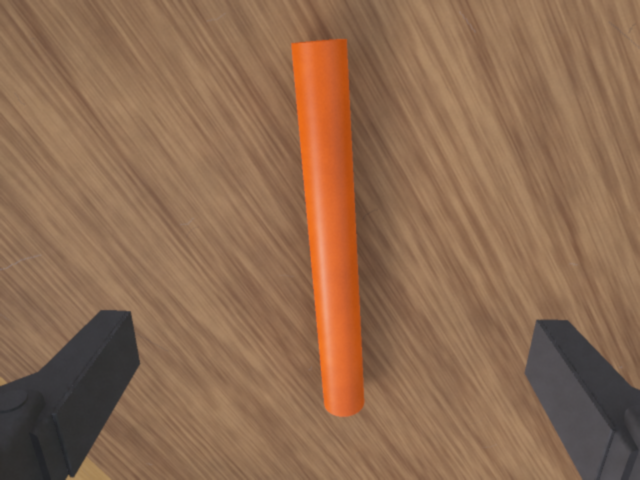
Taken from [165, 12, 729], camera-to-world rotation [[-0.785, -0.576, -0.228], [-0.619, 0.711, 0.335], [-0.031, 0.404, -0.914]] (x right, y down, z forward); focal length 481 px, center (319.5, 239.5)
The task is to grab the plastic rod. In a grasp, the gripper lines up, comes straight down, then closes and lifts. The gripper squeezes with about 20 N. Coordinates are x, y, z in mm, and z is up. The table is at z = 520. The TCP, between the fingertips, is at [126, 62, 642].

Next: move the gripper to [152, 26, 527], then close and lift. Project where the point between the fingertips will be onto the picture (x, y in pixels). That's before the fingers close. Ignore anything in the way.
[340, 79]

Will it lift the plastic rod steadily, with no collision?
Yes

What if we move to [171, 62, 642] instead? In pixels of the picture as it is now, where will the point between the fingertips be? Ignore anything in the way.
[153, 222]

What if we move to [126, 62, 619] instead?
[331, 290]
